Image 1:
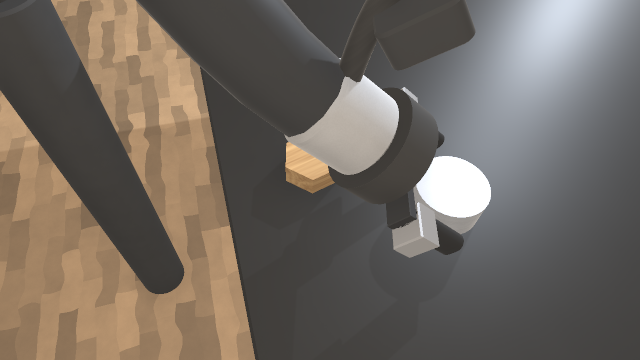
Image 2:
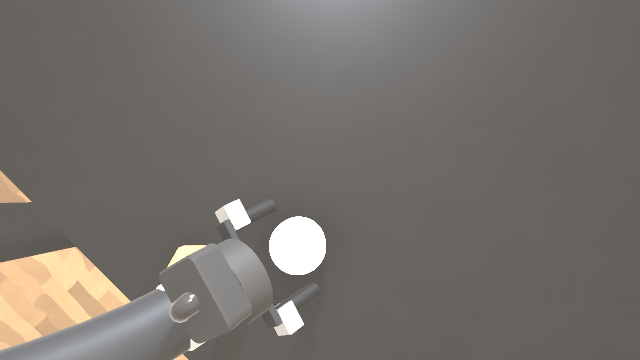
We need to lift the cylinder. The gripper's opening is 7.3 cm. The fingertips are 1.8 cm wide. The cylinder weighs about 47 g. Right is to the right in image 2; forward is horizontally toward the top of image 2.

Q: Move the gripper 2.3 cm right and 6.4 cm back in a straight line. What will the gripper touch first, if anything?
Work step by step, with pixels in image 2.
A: Path of the gripper's tip: [292, 247] to [317, 317]
Height above the table: 1.8 cm to 1.8 cm
After 1.3 cm, a finger hits the cylinder at [279, 225].
Answer: The cylinder
